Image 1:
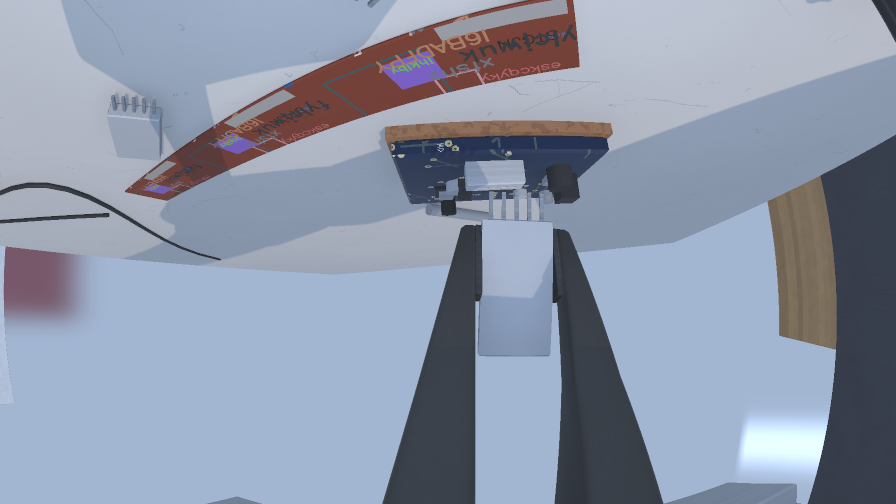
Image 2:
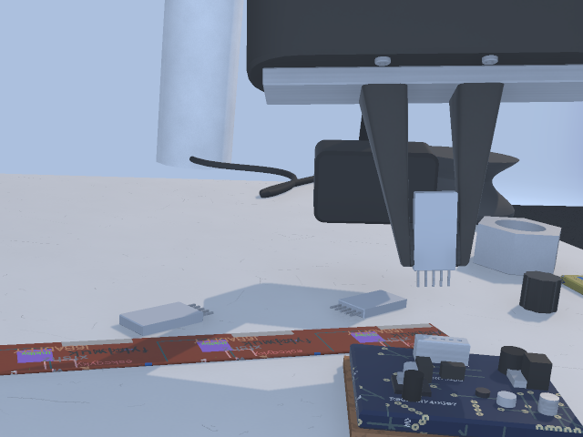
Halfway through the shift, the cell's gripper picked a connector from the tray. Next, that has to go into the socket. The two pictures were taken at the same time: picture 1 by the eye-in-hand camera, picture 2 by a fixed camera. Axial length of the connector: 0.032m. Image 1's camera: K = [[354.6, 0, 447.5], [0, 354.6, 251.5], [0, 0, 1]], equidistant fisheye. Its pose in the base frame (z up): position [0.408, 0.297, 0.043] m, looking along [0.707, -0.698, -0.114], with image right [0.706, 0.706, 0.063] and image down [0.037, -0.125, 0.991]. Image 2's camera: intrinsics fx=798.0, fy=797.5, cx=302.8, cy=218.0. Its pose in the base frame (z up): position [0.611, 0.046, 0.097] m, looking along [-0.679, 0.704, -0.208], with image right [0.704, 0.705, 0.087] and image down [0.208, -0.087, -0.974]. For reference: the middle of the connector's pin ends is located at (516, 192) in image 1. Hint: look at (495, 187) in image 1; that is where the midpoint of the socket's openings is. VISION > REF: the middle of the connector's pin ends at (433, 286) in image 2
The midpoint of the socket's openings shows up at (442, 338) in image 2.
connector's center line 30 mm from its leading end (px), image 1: (513, 346)
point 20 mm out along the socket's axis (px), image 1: (501, 260)
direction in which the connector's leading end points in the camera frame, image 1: [0.04, -0.99, 0.12]
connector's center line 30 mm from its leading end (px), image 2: (435, 197)
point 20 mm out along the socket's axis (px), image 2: (451, 275)
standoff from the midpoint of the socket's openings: 8.9 mm
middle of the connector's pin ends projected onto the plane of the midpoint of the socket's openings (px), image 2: (430, 311)
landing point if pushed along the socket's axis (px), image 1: (511, 151)
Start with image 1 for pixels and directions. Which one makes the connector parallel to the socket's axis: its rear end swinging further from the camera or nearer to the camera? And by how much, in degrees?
further, 1°
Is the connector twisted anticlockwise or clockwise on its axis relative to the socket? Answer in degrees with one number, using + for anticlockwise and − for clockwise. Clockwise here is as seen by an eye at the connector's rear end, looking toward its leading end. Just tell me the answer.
+2
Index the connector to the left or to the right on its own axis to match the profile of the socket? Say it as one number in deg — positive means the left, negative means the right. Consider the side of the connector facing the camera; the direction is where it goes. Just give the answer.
-2
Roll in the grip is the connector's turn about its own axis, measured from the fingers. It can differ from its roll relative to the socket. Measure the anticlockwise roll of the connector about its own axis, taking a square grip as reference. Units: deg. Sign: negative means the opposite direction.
+2
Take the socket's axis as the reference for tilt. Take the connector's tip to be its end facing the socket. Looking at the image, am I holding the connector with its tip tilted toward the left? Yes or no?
No
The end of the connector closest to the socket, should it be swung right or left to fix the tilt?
It should be swung left.
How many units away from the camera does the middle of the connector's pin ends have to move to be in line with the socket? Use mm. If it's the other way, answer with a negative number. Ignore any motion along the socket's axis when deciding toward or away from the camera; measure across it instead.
+24.9
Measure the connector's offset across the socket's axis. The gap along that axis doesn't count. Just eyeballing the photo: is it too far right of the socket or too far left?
It's too far right.
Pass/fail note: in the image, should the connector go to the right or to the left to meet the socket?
To the left
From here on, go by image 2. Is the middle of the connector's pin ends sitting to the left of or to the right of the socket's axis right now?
left
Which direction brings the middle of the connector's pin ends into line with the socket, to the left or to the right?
right
